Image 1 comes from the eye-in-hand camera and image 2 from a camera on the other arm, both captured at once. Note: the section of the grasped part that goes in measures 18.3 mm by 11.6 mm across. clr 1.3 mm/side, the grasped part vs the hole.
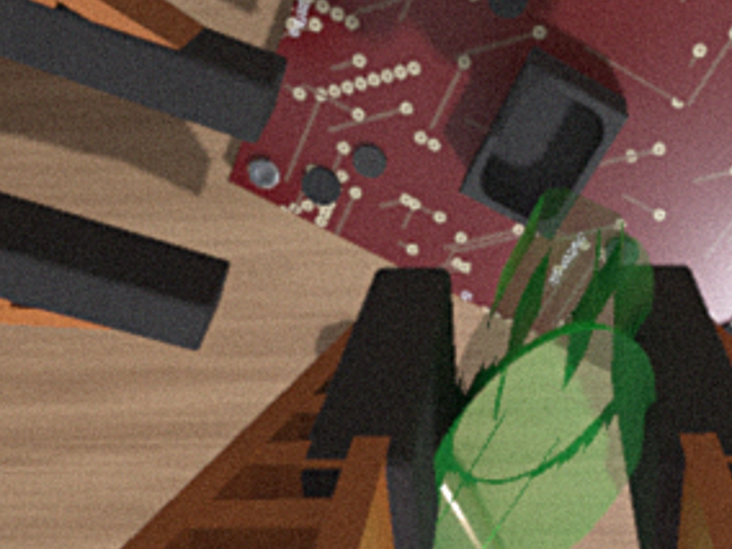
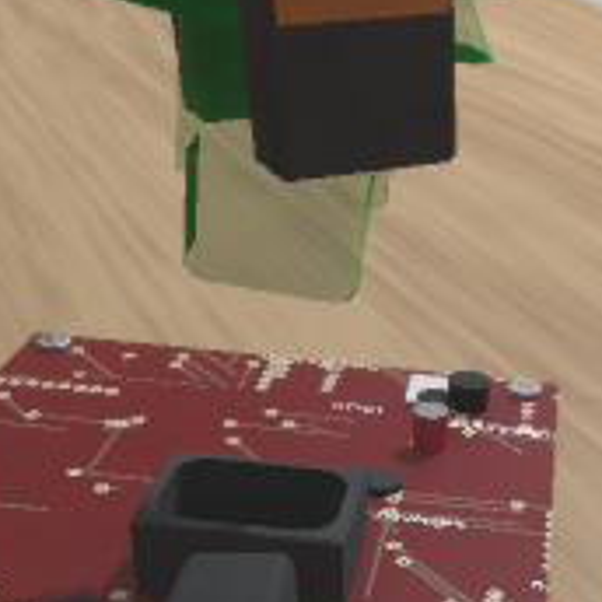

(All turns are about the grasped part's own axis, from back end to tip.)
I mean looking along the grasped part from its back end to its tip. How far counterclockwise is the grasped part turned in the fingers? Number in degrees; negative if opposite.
-25
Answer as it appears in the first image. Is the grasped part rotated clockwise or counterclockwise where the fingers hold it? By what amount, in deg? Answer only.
25 degrees clockwise
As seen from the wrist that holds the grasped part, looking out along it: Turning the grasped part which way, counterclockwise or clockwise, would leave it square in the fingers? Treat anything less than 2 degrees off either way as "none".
Counterclockwise
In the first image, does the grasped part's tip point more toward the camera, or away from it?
Away
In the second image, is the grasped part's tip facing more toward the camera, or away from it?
Away
